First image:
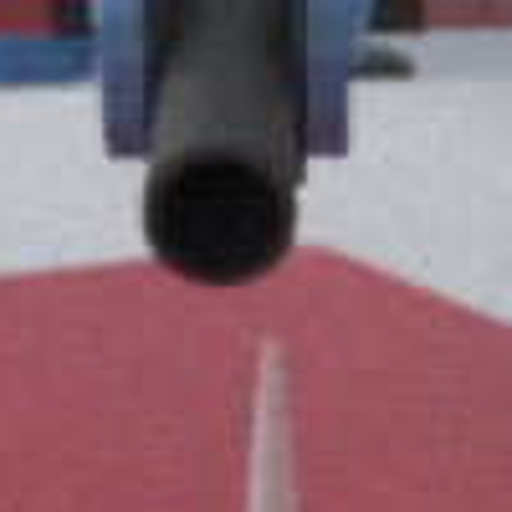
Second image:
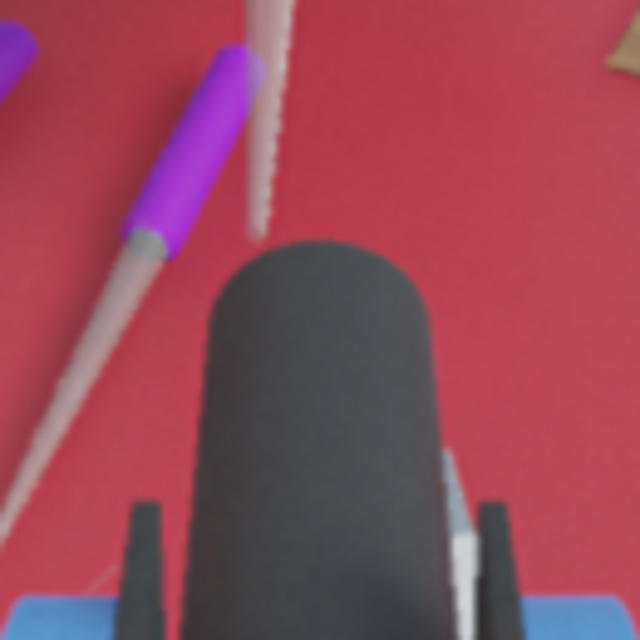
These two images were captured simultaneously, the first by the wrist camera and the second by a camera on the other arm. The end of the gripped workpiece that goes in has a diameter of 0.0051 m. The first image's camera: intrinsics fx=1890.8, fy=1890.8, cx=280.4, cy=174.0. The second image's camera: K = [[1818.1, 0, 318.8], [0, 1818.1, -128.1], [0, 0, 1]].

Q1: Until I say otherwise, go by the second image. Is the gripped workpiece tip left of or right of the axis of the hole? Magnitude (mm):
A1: 4.0 mm left
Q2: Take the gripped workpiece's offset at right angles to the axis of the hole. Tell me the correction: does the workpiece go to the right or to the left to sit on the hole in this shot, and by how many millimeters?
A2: To the right, 4.0 millimeters
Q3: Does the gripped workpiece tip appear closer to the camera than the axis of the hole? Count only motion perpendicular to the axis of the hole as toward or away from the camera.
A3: No
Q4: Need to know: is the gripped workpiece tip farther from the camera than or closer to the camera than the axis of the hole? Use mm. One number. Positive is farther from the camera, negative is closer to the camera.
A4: 3.9
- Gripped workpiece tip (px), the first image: [270, 343]
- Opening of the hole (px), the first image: [219, 217]
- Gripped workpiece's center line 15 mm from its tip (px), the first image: [271, 442]
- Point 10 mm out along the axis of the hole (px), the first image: [216, 266]
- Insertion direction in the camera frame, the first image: [-0.01, -0.36, 0.93]
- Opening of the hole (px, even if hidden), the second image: [319, 331]
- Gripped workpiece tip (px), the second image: [257, 236]
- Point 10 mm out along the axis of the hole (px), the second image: [319, 235]
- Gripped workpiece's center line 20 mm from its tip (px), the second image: [264, 91]
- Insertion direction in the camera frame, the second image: [0.00, 0.37, -0.93]
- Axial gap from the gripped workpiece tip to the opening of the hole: 15.7 mm
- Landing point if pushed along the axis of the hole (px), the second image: [248, 385]
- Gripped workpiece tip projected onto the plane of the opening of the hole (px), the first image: [270, 259]
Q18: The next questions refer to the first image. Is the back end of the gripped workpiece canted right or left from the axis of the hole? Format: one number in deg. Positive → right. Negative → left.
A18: 0
